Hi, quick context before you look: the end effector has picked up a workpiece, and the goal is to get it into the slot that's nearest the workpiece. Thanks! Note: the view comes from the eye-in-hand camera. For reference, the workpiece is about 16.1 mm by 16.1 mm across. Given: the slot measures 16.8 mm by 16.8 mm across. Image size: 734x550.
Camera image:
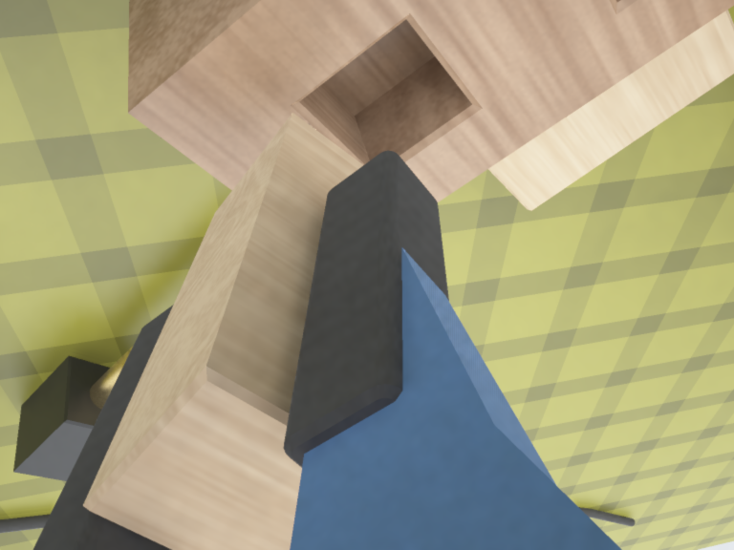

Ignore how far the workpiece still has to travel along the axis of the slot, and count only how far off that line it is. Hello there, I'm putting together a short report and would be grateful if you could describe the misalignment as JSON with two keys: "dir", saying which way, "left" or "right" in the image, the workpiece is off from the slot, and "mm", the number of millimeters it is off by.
{"dir": "left", "mm": 13}
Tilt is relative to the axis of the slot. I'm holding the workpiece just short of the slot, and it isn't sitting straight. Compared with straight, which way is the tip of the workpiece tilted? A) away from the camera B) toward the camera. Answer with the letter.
A
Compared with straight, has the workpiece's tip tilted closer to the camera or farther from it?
Farther from the camera.
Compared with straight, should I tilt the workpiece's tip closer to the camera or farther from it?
Closer to the camera.
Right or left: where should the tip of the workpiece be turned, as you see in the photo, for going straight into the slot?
left
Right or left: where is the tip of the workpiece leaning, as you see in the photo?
right
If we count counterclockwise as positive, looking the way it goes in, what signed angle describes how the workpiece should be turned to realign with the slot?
-14.4°
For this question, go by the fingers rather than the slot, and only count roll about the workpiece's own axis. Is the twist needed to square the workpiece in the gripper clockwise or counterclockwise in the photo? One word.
clockwise
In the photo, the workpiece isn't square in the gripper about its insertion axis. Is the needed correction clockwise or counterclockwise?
Clockwise
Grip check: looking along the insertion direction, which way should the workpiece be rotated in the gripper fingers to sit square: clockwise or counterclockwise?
Clockwise
